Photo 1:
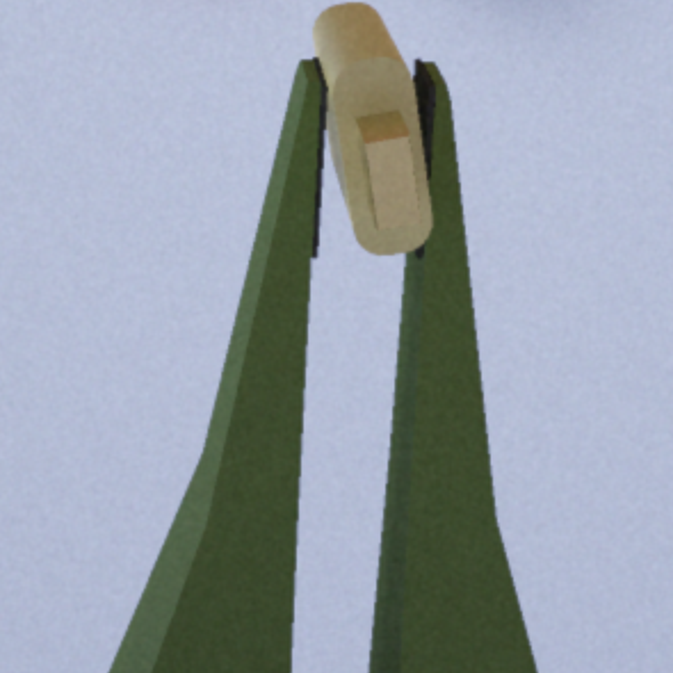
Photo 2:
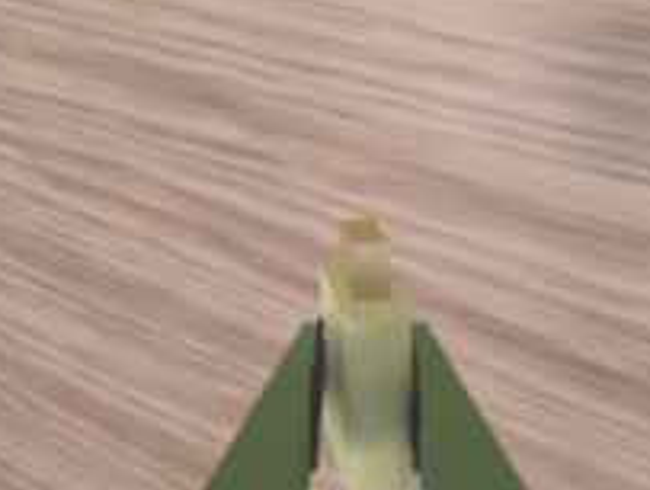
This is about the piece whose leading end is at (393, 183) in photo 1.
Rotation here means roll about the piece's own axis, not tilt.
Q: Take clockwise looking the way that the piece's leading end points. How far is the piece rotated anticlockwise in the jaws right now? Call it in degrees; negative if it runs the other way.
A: -11
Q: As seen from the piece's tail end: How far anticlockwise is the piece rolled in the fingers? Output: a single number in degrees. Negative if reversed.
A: -11
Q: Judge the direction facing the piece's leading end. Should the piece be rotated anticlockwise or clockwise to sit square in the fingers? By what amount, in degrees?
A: 11° clockwise
